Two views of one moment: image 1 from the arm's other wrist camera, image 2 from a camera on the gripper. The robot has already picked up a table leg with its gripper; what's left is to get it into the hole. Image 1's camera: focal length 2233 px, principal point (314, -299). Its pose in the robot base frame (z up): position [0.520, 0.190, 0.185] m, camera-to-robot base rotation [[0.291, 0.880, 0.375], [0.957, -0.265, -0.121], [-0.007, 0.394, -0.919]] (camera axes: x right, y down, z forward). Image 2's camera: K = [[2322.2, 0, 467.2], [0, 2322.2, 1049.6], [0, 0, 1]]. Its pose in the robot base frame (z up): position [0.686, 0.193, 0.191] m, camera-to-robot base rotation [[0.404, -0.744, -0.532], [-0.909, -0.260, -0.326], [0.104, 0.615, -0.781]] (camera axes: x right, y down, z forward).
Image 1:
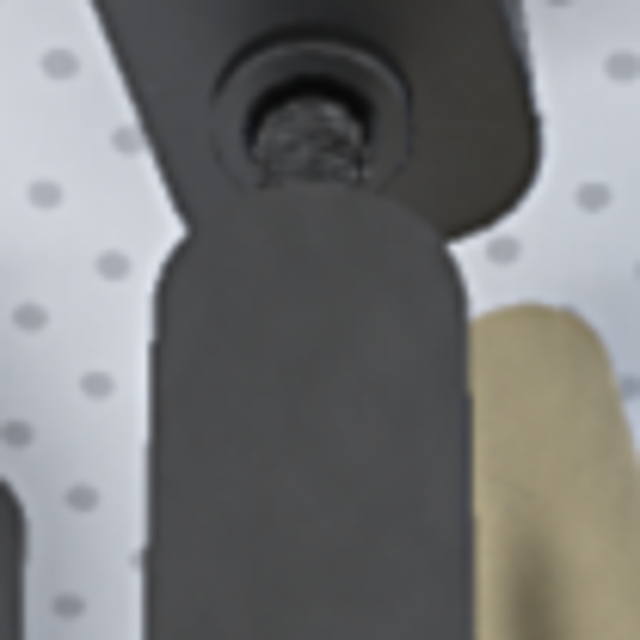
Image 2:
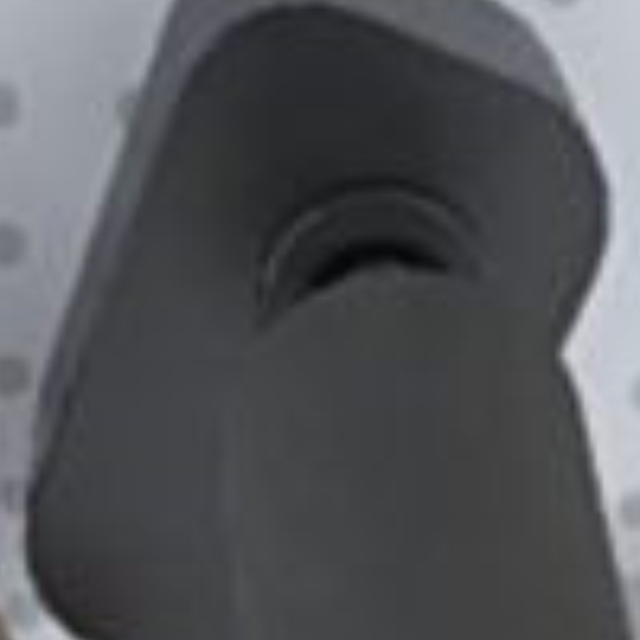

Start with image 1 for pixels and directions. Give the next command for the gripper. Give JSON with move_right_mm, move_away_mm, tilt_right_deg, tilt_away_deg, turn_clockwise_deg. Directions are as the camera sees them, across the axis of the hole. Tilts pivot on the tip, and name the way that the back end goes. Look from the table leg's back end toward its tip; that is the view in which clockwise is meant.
{"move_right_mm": 0.1, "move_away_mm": 0.2, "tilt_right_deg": 0, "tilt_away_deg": 0, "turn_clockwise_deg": 0}
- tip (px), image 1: (310, 144)
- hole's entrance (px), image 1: (312, 132)
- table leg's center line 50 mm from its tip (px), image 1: (309, 555)
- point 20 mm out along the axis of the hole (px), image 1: (310, 270)
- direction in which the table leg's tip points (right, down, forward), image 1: [0.00, -0.39, 0.92]
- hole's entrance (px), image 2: (378, 313)
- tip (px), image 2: (380, 326)
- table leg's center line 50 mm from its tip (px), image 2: (436, 635)
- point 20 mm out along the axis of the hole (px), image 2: (399, 417)
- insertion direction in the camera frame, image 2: [-0.10, -0.62, 0.78]
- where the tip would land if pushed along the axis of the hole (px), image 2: (378, 315)
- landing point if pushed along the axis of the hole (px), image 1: (311, 130)
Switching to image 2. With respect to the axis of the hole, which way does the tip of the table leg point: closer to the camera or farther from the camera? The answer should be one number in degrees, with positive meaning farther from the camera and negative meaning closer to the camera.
0
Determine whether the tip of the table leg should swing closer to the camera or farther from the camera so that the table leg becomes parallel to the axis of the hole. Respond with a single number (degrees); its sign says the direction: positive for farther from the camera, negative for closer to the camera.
0
